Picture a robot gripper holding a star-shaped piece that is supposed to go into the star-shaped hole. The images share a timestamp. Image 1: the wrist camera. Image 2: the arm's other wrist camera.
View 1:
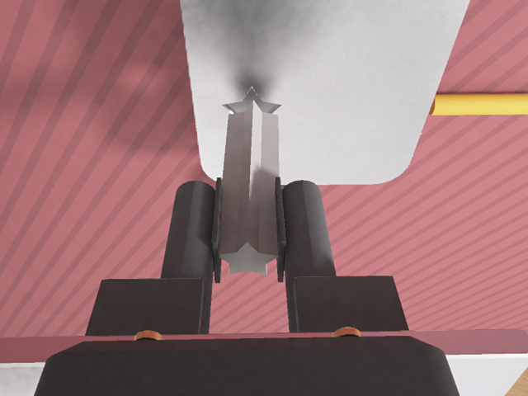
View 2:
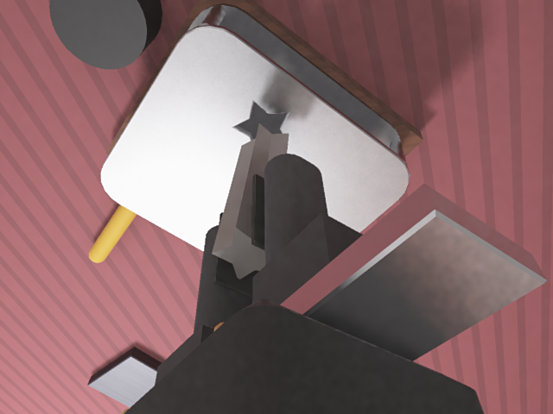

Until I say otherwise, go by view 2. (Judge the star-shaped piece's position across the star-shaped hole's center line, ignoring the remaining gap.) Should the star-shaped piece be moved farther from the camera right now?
No
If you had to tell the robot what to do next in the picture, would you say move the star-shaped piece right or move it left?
I'd say move it left.
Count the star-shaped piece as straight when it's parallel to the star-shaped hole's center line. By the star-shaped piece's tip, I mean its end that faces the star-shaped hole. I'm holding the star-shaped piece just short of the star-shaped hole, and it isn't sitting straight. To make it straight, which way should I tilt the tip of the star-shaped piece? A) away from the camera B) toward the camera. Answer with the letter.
B
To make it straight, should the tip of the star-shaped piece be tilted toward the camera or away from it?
The tip should be tilted 2° toward the camera.
